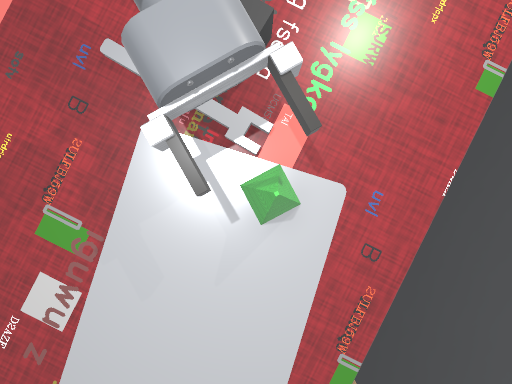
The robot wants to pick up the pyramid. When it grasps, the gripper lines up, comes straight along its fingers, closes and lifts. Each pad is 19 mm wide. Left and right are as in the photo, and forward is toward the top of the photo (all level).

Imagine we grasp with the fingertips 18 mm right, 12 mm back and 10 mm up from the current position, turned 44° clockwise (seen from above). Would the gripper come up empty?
Yes
